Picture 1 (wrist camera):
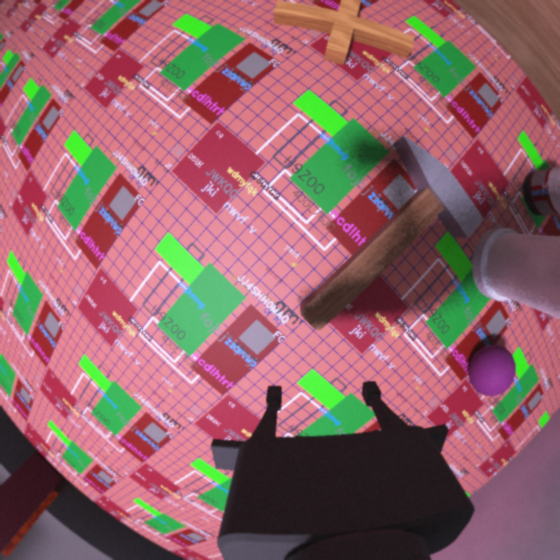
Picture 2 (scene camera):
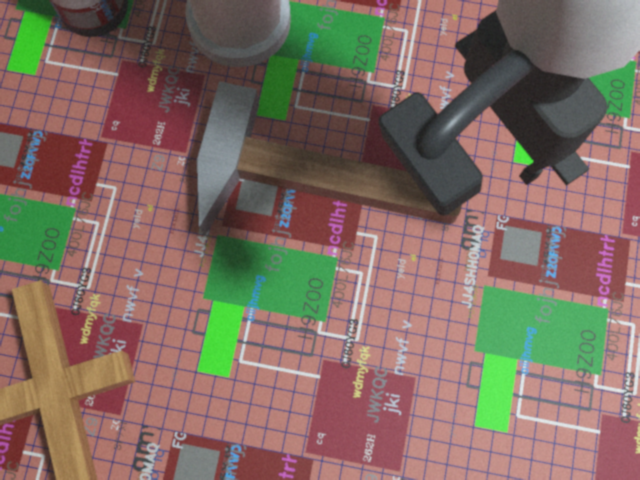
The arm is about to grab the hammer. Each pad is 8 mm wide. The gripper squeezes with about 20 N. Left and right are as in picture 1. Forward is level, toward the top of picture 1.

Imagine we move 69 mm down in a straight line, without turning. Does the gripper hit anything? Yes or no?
No
